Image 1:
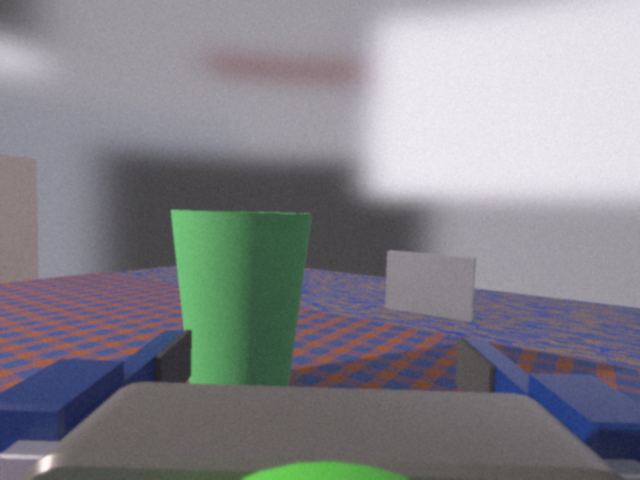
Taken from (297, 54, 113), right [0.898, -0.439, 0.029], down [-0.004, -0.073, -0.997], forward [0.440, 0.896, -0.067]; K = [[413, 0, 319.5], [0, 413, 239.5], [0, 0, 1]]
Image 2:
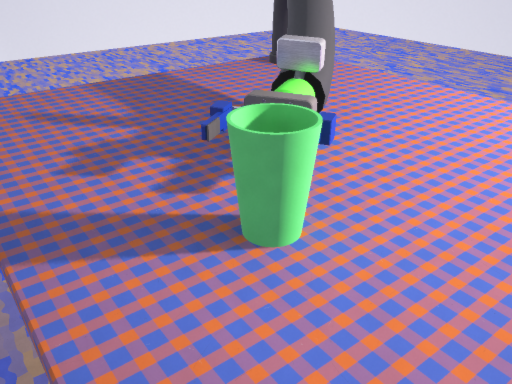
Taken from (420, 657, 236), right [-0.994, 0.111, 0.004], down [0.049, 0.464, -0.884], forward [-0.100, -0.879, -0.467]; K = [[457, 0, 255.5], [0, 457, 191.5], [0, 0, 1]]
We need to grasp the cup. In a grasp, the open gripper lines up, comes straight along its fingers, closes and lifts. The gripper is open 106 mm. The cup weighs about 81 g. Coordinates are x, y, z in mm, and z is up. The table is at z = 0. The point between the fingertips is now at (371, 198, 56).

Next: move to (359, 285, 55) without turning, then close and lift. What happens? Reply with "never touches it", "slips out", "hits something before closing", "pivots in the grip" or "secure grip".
secure grip

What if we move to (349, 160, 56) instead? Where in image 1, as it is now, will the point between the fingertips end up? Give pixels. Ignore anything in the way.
(314, 407)

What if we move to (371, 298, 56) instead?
(251, 303)
